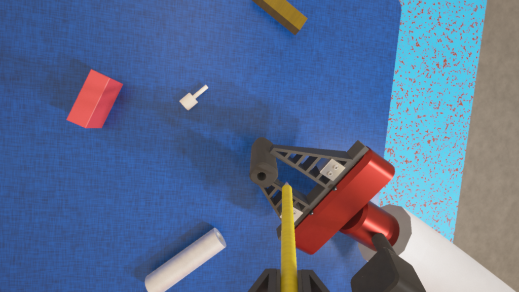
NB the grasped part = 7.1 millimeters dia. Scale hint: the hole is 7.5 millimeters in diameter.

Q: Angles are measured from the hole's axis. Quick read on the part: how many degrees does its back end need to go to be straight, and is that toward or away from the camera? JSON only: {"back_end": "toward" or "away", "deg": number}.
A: {"back_end": "away", "deg": 3}
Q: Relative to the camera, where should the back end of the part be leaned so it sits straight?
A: Away from the camera
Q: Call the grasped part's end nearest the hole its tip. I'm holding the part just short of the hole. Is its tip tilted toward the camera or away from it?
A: Away from the camera.
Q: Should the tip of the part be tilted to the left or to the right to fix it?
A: The tip should be tilted to the left.
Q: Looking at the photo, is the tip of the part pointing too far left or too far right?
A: It's pointing too far right.
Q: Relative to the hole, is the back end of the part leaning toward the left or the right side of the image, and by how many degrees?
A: Toward the left side, 5 degrees
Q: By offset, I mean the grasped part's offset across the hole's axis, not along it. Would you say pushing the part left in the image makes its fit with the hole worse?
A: No
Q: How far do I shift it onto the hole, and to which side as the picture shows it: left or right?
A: 19 mm to the left
